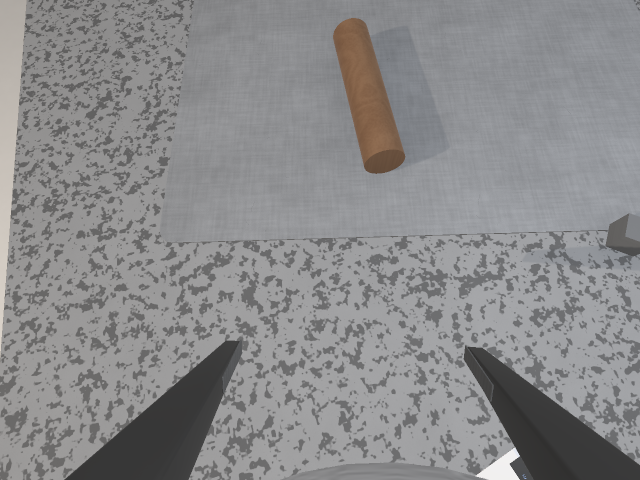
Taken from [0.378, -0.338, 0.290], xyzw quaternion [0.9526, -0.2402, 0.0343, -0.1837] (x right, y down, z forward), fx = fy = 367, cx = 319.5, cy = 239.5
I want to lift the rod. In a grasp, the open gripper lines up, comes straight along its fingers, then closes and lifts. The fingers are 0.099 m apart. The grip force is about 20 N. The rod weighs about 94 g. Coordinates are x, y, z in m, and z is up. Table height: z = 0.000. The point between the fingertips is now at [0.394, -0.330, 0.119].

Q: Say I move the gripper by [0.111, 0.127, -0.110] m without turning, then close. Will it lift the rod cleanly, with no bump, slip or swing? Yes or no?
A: No

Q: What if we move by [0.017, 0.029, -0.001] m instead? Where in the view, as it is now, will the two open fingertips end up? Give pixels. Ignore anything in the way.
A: [250, 275] and [455, 279]

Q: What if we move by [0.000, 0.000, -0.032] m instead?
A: [255, 352] and [443, 357]

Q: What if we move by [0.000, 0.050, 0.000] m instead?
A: [201, 254] and [402, 258]
